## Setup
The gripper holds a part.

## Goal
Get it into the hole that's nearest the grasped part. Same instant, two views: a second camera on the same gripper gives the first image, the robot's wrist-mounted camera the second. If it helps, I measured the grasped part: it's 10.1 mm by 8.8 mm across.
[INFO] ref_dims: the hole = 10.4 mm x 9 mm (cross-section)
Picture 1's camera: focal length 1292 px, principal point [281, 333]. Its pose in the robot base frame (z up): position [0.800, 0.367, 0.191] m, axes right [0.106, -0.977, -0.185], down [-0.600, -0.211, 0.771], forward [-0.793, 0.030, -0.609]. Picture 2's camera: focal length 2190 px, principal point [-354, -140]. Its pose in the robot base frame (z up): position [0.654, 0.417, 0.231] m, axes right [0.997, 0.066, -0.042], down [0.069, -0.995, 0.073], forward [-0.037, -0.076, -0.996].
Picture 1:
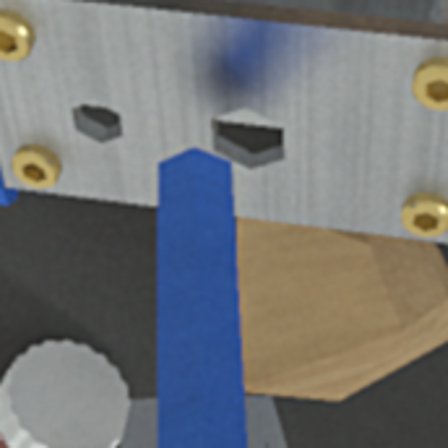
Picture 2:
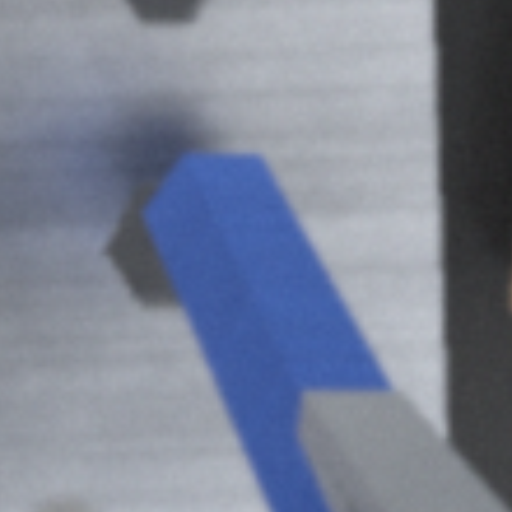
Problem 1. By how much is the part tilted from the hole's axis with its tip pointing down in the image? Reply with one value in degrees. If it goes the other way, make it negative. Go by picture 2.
-14
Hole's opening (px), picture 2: [177, 247]
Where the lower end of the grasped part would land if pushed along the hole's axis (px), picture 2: [191, 183]
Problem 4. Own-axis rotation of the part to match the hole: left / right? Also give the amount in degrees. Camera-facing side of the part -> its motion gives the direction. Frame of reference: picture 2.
Left, 3 deg
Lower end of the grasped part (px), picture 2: [218, 212]
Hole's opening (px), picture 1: [247, 140]
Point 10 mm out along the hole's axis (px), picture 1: [230, 197]
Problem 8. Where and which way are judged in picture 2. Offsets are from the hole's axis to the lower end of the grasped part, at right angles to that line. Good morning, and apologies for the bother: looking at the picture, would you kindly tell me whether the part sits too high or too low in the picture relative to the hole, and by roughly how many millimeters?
Too high, by 4.6 mm
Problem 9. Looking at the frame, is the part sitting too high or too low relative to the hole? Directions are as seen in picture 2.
Too high
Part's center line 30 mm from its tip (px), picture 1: [200, 378]
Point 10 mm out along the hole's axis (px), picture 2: [207, 285]
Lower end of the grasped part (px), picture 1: [195, 177]
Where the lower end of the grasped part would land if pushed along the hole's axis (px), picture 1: [210, 129]
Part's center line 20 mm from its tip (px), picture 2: [297, 371]
